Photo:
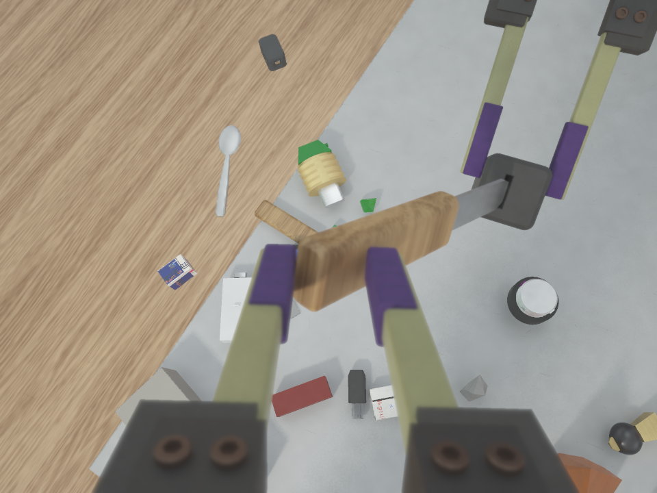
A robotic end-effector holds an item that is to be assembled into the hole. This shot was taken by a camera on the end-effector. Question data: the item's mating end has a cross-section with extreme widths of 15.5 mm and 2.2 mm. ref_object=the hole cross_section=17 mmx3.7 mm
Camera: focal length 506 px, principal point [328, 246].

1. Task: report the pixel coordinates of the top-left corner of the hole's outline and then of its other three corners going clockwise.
[506, 174], [513, 176], [501, 209], [494, 206]

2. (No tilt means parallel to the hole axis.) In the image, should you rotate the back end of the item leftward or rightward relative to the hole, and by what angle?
Rightward, 26°

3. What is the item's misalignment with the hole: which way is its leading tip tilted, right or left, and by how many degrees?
Right, 26 degrees

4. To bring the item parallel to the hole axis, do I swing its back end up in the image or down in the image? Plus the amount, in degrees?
8° up

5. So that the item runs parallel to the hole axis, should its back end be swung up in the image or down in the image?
Up

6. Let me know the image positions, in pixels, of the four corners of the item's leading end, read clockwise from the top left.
[506, 181], [508, 182], [502, 201], [500, 200]

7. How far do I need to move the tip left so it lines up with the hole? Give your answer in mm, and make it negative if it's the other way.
0

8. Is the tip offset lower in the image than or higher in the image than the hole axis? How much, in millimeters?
0 mm

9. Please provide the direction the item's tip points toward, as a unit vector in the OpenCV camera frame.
[0.65, -0.25, 0.72]

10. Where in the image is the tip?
[504, 191]

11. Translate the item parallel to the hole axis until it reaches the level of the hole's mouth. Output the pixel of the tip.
[504, 191]

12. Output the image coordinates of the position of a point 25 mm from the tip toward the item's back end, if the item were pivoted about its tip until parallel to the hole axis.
[509, 193]

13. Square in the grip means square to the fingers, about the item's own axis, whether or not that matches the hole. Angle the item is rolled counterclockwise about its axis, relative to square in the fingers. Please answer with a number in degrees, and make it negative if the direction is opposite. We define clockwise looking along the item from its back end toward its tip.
-9

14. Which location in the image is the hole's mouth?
[504, 191]
